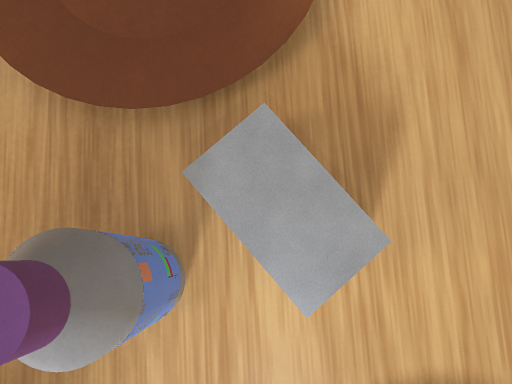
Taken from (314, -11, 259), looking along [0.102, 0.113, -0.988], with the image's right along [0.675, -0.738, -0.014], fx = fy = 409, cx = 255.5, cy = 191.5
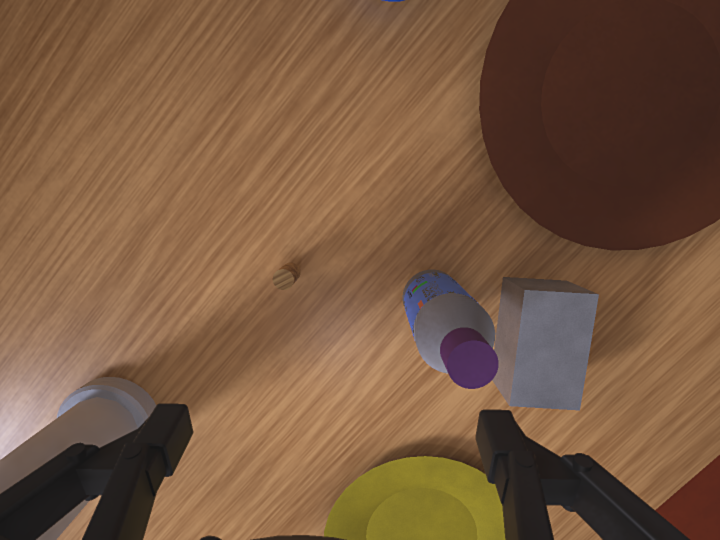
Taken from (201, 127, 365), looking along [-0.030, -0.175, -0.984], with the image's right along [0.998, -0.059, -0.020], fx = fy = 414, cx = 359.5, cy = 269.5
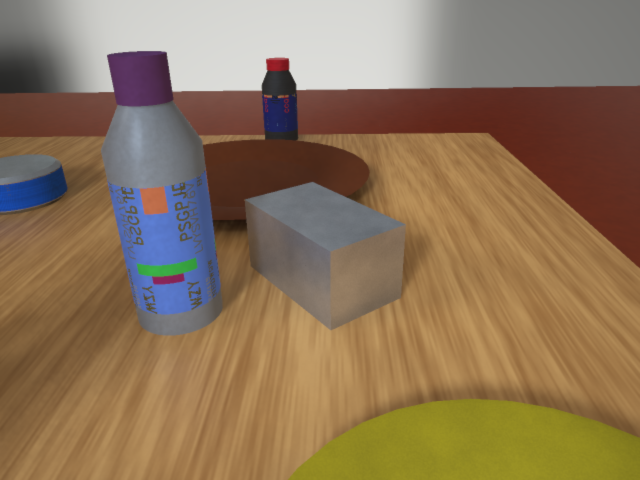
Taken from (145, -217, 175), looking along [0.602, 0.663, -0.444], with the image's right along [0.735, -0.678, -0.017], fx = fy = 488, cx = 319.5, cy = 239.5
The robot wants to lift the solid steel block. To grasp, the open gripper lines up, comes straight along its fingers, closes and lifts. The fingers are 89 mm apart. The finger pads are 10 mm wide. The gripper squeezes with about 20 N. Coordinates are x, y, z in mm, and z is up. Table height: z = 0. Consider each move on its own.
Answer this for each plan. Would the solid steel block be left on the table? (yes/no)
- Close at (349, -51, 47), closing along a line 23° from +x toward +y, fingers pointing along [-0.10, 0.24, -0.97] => yes
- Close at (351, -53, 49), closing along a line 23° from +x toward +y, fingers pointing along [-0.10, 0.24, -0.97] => yes
